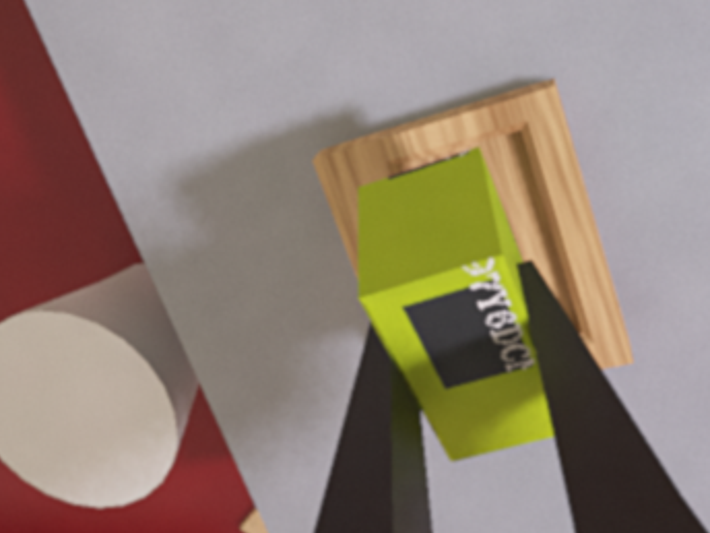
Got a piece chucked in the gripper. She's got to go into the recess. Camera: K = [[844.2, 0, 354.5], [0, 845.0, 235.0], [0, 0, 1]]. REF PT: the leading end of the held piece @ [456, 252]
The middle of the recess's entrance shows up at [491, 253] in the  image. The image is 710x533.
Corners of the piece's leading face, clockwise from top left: [364, 186], [475, 148], [537, 310], [440, 338]
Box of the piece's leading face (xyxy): [364, 148, 537, 338]
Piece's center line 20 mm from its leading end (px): [466, 324]
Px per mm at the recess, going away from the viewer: 4.3
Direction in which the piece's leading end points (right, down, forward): [0.00, -0.62, 0.78]
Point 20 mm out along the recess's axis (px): [484, 293]
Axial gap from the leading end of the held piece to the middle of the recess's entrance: 17.2 mm
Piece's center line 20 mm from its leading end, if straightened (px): [443, 296]
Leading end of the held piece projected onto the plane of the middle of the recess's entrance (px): [465, 221]
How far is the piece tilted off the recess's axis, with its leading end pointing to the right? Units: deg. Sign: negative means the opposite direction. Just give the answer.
-15
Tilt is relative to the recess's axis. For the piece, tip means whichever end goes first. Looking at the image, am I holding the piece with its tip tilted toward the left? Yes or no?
Yes
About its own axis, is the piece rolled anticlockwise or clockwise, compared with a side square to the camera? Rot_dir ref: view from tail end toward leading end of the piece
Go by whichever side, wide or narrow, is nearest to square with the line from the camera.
Anticlockwise
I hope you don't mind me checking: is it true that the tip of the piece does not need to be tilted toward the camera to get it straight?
Yes
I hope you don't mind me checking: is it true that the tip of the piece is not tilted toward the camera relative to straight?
No
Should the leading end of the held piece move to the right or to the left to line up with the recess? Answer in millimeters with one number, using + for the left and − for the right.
-7.1
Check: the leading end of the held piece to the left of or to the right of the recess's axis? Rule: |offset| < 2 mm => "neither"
Left
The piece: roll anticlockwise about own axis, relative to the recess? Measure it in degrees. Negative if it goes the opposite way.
1
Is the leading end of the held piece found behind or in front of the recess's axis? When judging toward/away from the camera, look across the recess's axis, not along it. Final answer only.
In front
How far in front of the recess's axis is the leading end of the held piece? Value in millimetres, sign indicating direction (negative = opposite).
5.8
